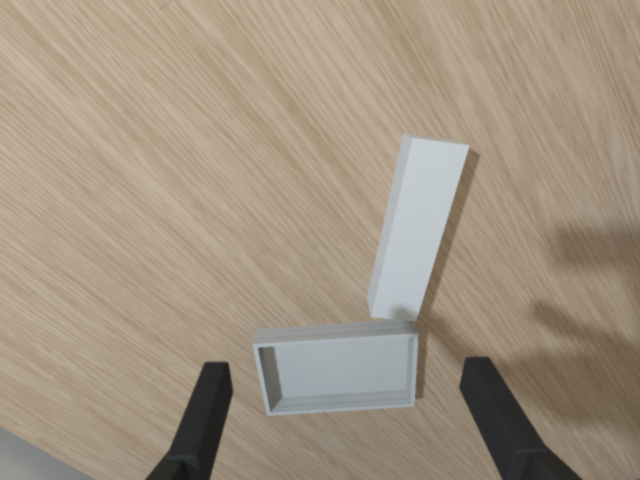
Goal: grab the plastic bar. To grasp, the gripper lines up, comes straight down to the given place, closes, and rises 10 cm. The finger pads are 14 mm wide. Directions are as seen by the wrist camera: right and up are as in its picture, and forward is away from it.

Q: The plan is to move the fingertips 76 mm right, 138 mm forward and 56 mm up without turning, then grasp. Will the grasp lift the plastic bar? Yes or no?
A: Yes

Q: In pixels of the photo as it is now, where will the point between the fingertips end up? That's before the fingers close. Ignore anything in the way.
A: (428, 235)

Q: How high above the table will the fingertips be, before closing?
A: 17 mm
